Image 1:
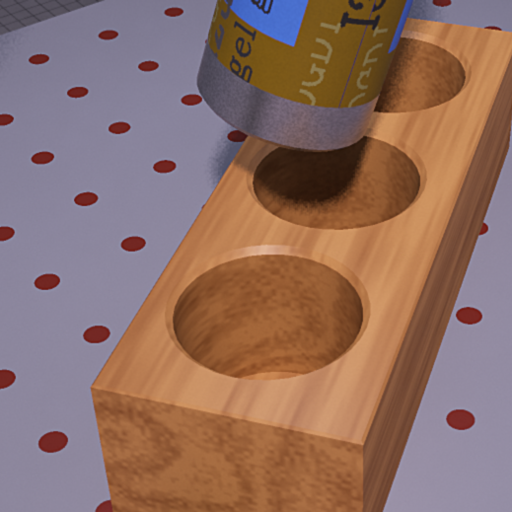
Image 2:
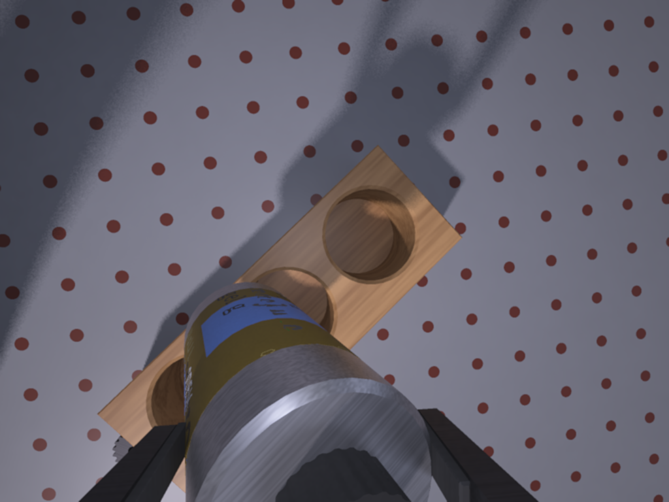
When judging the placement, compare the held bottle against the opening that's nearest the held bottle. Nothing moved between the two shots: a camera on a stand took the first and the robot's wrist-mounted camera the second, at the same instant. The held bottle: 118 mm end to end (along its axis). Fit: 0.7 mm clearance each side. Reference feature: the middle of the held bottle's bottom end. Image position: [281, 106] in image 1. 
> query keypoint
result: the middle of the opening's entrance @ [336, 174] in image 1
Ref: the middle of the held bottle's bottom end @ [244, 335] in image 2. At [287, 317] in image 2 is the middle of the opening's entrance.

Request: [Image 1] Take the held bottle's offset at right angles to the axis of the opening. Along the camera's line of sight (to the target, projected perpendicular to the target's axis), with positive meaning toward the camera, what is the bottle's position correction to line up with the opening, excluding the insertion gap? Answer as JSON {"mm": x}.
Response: {"mm": -10}

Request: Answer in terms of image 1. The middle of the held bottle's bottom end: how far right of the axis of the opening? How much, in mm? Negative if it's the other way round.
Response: -17

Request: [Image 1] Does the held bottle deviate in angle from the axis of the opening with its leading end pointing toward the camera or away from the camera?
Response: toward

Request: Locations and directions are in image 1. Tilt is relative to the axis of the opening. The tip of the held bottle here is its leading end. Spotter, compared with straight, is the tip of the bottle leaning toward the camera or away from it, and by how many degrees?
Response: Toward the camera, 4°

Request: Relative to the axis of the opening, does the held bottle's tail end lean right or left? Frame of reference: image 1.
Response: right

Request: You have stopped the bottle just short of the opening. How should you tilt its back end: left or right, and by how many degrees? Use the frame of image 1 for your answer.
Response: Left, 18°
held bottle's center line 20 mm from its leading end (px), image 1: [299, 47]
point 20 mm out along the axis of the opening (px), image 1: [336, 121]
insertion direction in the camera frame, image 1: [0.00, 0.76, 0.65]
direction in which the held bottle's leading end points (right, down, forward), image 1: [-0.30, 0.78, 0.55]
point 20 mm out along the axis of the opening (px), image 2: [286, 325]
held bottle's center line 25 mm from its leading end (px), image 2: [254, 355]
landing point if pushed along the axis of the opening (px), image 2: [253, 320]
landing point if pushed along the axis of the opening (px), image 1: [285, 194]

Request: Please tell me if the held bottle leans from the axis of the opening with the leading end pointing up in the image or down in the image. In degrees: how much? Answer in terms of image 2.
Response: 4° up

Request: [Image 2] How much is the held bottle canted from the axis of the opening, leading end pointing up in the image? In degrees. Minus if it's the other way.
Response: +4
